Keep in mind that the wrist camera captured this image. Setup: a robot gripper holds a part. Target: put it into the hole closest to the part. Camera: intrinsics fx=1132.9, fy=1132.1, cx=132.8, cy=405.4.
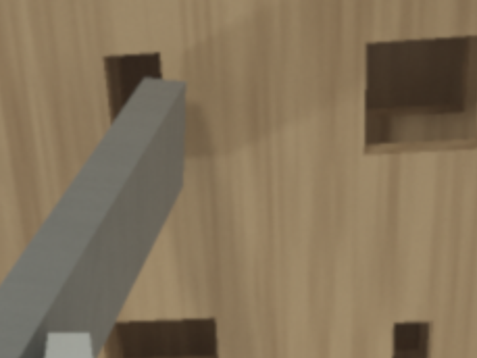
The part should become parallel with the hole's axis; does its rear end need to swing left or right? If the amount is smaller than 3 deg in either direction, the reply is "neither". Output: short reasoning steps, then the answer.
Tip at (165,130)
50 mm back along its center line: (76,283)
If it were straight, that would be at (138,287)
The difference has a component of 61.3 px left
At about 8.36 px/mm, that's 61.3 / 8.36 = 7.3 mm
Its rear end leans asin(7.3 / 50) = 8° that way, so its tip points right
Answer: right
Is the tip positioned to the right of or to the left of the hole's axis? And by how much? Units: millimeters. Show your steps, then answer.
Tip at (165,130), hole at (137,115)
Gap along the axis ≈ 3.1 mm
Pushed straight in, it lands at (167,123)
Its miss has a component of 30.7 px right
Scale that way ≈ 6.36 px/mm
Offset = 30.7 / 6.36 = 4.8 mm
Answer: right, 4.8 mm
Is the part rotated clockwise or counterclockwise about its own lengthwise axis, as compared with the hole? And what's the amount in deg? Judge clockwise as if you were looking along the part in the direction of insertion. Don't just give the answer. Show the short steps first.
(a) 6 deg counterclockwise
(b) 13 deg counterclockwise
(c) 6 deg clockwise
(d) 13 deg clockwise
Across its tip, its midline runs from (152,129) to (179,132)
Matched to the hole, that would run from (152,131) to (179,130)
So it's rolled about 6° clockwise
Answer: c
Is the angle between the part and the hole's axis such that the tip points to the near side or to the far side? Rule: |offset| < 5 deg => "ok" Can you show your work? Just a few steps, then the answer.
If it were straight, the part would be seen about 22° from end-on
It's seen about 25° from end-on
Its rear end leans 25 - 22 = 3° to the far side, so its tip points to the near side
Answer: ok
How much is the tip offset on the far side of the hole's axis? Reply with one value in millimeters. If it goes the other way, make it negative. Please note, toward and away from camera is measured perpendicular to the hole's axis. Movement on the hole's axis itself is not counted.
0.3
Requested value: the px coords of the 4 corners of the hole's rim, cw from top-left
(103,56), (160,52), (170,170), (116,173)
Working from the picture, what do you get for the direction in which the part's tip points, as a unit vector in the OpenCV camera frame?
[0.24, -0.56, 0.79]
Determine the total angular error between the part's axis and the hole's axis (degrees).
9 deg
